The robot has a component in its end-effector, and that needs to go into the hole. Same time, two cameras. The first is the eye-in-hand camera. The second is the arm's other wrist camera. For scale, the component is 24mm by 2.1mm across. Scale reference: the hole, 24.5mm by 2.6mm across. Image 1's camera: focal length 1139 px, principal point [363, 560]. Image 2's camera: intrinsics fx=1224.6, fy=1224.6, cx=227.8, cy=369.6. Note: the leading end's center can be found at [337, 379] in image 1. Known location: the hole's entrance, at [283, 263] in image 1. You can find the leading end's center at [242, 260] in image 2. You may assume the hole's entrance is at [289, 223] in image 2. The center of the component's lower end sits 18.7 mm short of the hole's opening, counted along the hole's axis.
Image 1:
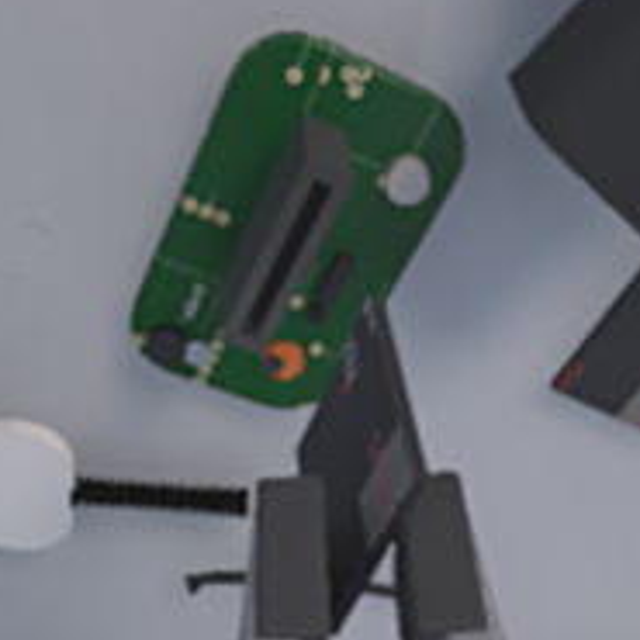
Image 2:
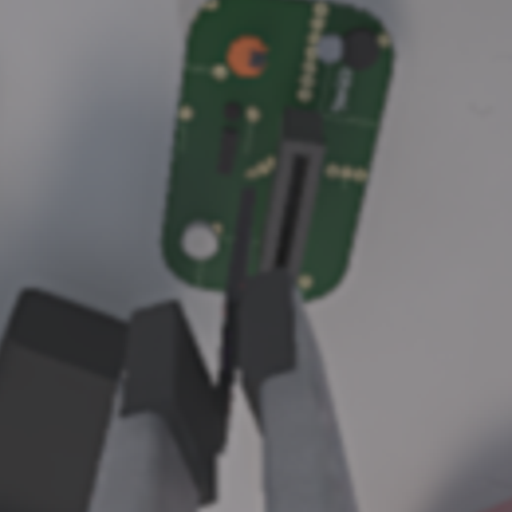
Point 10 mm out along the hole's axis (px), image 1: [287, 304]
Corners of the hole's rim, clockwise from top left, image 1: [315, 179], [333, 187], [255, 339], [238, 332]
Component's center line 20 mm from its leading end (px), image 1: [358, 486]
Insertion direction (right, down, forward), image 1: [-0.09, -0.70, 0.71]
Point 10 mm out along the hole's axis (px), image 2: [289, 253]
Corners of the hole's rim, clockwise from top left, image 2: [294, 153], [310, 156], [284, 289], [269, 286]
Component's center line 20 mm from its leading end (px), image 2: [232, 331]
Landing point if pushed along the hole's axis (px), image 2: [245, 203]
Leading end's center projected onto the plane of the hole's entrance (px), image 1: [327, 298]
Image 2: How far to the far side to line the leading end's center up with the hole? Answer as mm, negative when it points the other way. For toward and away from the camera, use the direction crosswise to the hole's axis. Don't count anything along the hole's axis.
3
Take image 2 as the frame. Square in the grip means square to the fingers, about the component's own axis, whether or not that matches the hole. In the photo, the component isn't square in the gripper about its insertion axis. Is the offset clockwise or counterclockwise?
Clockwise
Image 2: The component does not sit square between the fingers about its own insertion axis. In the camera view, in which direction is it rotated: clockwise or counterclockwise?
Clockwise
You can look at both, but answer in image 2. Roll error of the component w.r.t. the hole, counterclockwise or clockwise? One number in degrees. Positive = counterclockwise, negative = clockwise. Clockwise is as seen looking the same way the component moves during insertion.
4
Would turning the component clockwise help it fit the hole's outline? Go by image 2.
Yes.
